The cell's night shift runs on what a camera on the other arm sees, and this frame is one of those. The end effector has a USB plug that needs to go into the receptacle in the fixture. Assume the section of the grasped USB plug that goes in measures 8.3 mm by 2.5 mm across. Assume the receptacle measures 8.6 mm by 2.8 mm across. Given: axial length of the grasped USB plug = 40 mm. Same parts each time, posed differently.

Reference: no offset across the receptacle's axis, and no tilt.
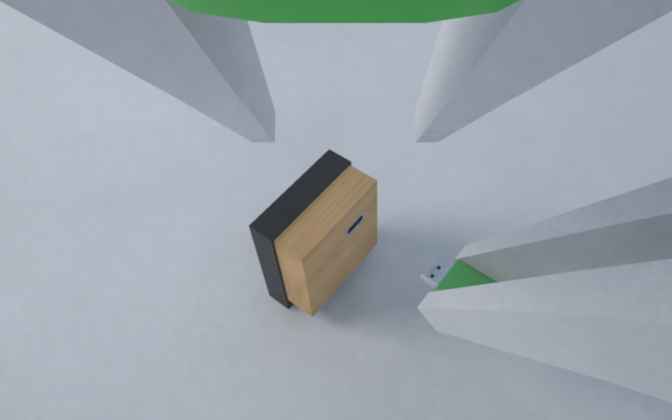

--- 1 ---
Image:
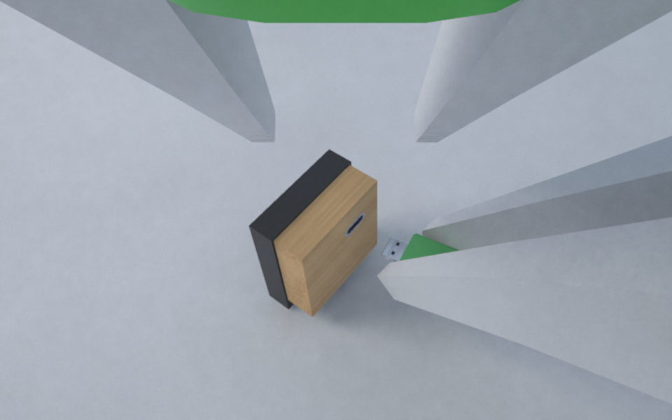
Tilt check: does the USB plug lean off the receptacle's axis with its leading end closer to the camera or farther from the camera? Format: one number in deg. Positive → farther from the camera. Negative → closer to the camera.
-3
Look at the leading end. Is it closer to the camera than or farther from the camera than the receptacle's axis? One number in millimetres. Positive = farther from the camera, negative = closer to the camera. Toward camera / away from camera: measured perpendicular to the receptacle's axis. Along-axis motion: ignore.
4.3
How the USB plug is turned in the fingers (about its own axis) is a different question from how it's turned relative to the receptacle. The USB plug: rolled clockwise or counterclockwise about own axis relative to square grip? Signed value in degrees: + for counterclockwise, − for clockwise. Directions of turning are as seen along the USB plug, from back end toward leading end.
5
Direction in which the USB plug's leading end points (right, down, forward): [-0.88, -0.34, 0.33]

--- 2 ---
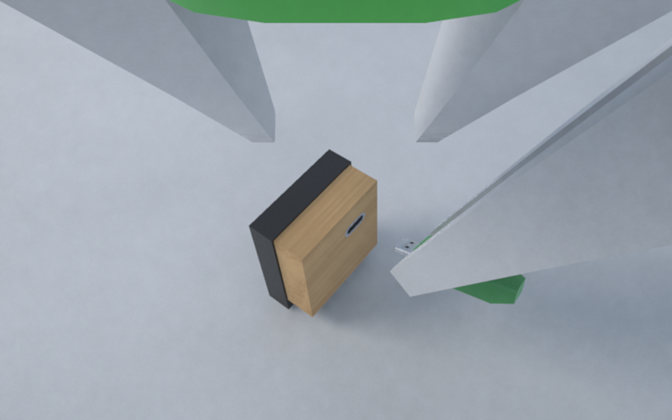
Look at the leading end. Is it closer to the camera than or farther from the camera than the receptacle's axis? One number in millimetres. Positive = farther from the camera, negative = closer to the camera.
1.0
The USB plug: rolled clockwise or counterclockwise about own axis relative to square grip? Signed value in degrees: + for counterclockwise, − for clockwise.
-17
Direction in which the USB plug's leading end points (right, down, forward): [-0.85, -0.31, 0.42]

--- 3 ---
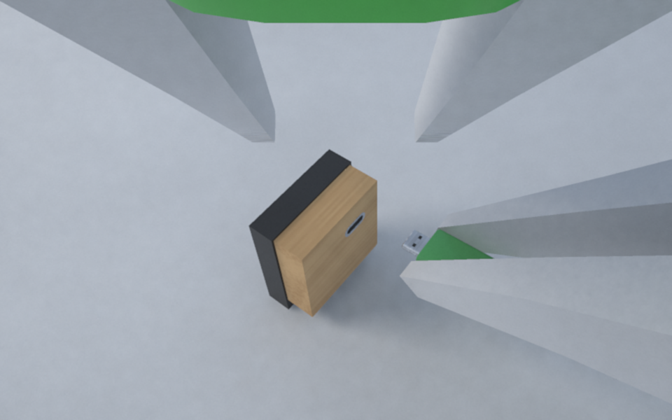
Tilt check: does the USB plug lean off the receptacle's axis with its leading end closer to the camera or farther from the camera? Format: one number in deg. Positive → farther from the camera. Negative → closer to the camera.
-1
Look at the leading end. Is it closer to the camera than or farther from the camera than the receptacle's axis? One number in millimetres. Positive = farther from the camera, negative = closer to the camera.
4.8
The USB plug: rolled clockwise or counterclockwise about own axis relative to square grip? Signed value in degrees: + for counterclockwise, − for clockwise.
-6
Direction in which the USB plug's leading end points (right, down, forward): [-0.81, -0.45, 0.38]

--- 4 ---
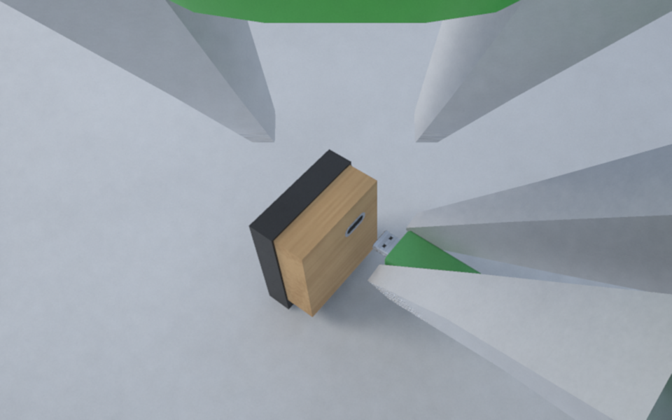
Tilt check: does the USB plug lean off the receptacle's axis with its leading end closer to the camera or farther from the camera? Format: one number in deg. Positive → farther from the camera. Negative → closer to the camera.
-1
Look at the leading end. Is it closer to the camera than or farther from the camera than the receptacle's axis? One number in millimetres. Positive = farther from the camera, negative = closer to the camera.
2.8
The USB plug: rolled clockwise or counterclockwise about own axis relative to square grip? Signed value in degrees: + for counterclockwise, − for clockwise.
-13
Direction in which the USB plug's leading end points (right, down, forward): [-0.79, -0.48, 0.39]

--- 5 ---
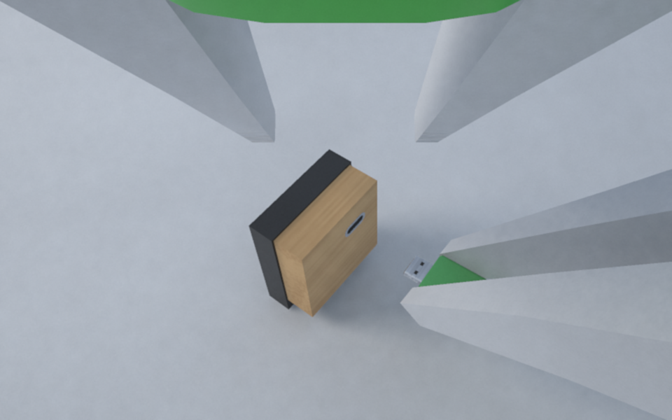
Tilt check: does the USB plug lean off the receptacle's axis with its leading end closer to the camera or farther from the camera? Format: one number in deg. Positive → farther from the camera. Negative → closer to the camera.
-1
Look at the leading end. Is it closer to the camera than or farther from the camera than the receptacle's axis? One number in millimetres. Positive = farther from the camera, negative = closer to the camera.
0.8
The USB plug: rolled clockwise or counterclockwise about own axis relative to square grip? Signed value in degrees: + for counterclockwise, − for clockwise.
0
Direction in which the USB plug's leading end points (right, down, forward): [-0.81, -0.45, 0.38]

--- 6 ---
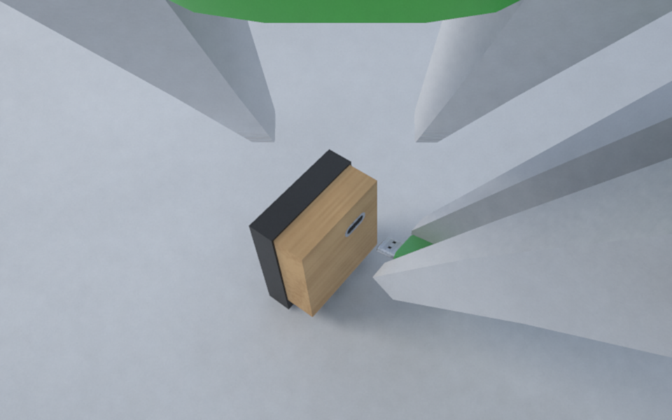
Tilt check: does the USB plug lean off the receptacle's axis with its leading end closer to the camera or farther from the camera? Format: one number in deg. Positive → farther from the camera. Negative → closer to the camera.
-3
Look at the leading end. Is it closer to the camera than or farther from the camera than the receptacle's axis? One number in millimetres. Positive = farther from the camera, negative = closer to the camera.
1.7
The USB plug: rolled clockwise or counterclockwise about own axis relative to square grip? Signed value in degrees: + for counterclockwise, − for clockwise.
-25
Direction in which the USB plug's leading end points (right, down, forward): [-0.86, -0.38, 0.34]
